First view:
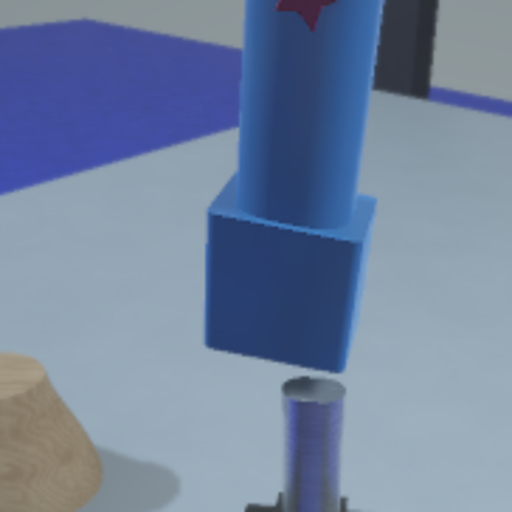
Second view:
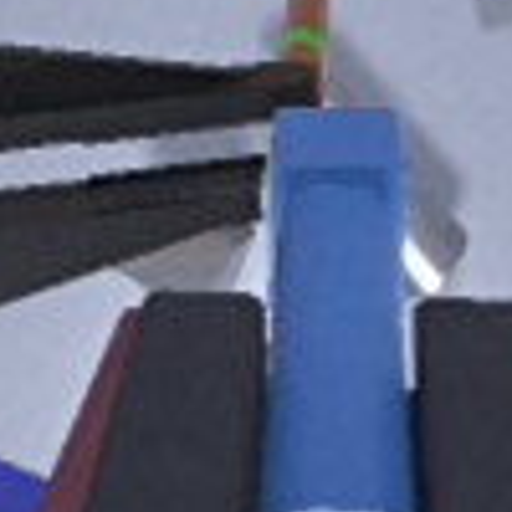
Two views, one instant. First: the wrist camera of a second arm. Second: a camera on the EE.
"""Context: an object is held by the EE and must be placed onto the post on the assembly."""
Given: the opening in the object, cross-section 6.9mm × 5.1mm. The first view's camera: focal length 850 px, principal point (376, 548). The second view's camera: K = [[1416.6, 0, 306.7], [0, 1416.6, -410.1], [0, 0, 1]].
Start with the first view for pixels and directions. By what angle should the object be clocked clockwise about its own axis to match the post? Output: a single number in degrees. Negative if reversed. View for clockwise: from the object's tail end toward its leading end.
-5.0

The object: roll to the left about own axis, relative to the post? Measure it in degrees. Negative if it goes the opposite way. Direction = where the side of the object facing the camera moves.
5.0

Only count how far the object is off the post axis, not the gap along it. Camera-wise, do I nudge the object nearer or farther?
nearer

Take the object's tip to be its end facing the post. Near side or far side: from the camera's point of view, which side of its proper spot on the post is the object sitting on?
Far side

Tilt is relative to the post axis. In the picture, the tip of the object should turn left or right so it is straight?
right
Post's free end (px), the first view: (314, 389)
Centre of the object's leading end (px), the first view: (284, 334)
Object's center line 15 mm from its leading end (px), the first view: (298, 188)
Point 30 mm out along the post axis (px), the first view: (322, 58)
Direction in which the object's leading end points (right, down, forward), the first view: [-0.16, 0.74, 0.65]
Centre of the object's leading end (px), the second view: (336, 176)
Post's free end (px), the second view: (285, 204)
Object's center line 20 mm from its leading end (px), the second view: (336, 280)
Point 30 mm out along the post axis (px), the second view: (268, 347)
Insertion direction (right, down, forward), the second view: [0.03, 0.04, 1.00]
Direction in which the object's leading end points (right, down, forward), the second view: [0.02, -0.04, 1.00]
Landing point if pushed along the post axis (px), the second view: (336, 165)
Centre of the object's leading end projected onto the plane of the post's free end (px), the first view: (284, 359)

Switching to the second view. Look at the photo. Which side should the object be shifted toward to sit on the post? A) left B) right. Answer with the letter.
A

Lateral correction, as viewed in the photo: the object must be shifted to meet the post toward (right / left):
Left
